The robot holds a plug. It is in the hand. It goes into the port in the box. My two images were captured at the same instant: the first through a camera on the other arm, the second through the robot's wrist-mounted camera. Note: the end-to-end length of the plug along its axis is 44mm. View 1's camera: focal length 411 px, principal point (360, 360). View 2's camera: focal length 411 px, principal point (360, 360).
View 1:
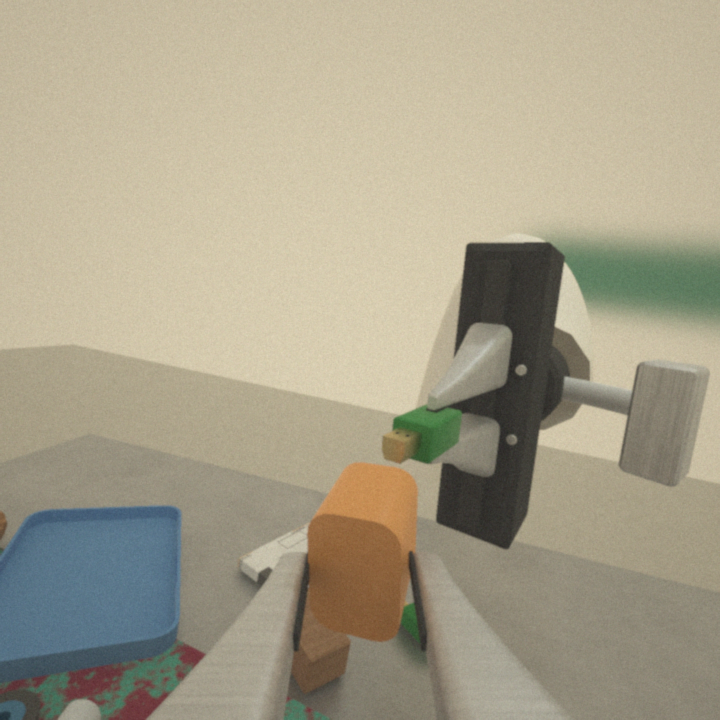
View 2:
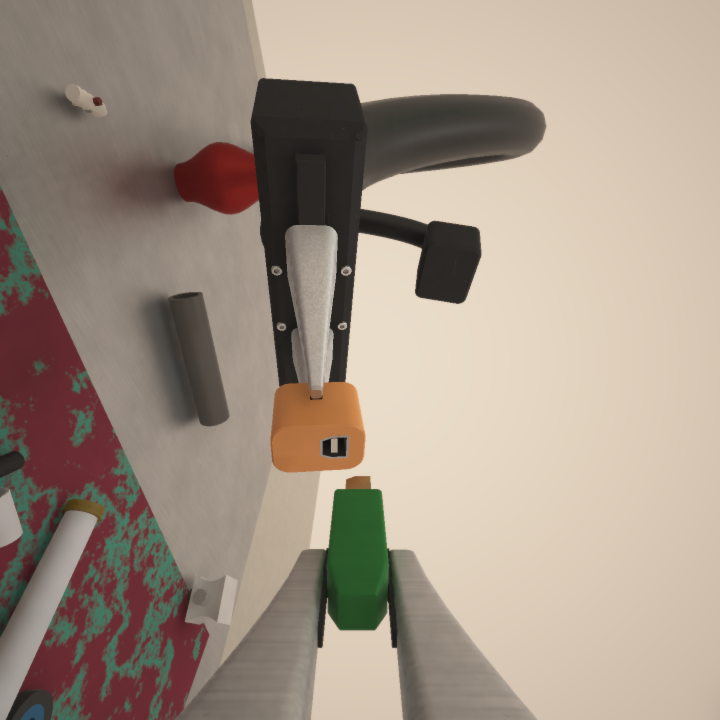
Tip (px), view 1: (392, 450)
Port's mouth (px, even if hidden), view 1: (382, 498)
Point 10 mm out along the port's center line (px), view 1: (389, 479)
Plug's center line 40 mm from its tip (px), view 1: (443, 422)
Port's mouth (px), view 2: (334, 447)
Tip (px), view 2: (358, 487)
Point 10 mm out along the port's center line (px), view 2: (336, 470)
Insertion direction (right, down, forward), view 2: [-0.12, -0.54, 0.83]
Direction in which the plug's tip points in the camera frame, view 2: [0.00, -0.26, 0.97]
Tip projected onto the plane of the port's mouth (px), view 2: (352, 447)
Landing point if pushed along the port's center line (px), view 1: (380, 478)

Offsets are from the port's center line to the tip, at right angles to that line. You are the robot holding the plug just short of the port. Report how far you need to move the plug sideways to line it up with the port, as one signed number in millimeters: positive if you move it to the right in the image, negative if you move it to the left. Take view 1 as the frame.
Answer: +3 mm

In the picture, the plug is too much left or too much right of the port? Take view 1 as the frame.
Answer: Too much left

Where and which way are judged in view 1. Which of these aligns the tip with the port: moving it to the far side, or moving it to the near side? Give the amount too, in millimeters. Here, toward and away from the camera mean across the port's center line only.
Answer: Far side, 6 mm

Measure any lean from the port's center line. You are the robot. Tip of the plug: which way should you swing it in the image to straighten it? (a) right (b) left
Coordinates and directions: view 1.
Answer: a

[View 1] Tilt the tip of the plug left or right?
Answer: Right

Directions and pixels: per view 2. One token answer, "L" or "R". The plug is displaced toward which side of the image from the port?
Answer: R

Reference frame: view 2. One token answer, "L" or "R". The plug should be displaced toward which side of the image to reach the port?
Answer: L
